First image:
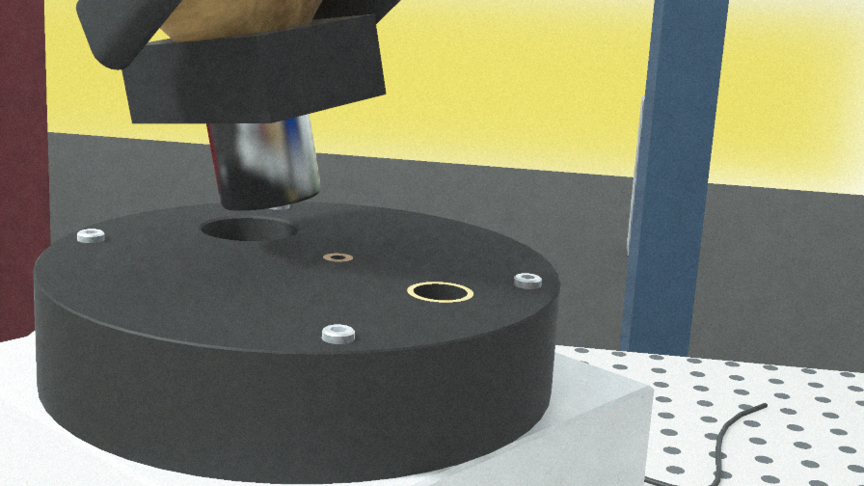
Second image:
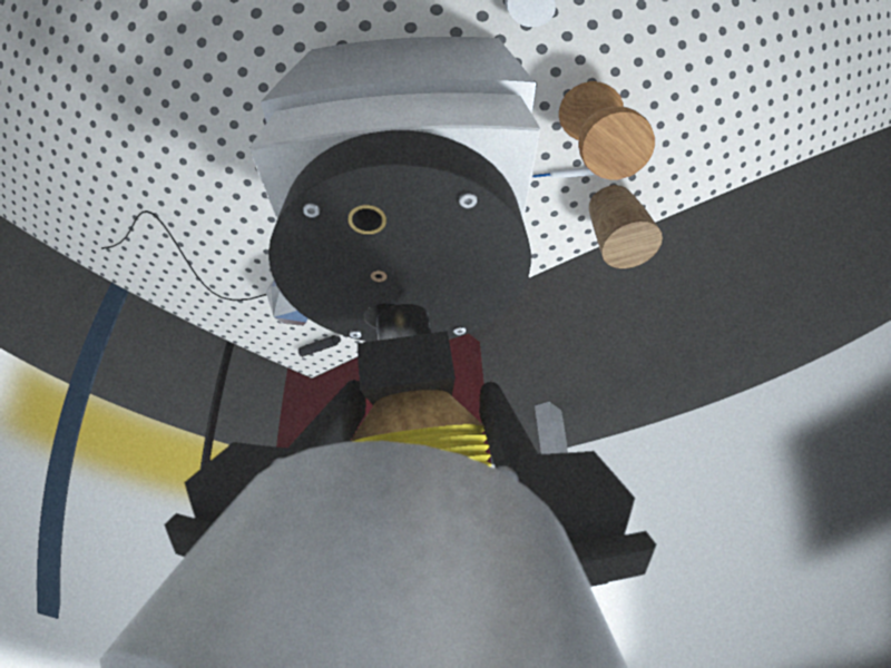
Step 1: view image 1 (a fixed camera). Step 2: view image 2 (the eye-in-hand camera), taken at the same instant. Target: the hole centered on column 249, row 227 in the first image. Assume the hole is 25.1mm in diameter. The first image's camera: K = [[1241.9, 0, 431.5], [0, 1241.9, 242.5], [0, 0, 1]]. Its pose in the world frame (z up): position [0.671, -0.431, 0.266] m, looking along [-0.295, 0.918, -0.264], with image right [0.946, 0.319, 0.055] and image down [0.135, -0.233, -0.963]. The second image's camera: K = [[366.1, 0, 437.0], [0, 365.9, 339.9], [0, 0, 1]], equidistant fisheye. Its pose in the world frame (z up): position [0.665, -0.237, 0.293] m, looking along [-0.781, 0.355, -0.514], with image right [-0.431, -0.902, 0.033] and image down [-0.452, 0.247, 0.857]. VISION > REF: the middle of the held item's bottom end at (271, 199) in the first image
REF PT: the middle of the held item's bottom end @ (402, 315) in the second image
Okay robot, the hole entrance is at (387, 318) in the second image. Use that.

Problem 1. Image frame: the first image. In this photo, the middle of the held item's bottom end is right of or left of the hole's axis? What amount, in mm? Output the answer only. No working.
Right, 5.3 mm
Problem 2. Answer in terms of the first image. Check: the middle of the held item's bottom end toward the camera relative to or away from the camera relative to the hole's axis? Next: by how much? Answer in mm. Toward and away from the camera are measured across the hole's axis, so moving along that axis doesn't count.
Toward, 22.2 mm
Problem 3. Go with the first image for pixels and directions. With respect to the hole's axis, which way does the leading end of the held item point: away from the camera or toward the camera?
Toward
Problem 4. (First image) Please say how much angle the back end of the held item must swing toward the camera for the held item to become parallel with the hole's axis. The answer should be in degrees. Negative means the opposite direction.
3
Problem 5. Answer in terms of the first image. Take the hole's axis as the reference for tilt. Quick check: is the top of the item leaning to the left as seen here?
Yes.
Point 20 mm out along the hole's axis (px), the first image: (251, 152)
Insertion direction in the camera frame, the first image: [-0.05, 0.96, 0.26]
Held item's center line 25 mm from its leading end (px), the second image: (408, 366)
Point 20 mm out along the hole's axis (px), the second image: (386, 350)
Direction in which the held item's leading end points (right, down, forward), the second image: [-0.14, -0.92, 0.37]
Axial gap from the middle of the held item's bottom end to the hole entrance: 13.3 mm
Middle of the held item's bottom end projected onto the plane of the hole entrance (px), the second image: (402, 293)
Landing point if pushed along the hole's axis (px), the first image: (270, 251)
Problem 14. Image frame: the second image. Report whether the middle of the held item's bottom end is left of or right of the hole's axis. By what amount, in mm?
Right, 7.1 mm
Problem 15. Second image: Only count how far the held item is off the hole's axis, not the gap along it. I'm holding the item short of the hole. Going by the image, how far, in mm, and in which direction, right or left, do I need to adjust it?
7.1 mm, left
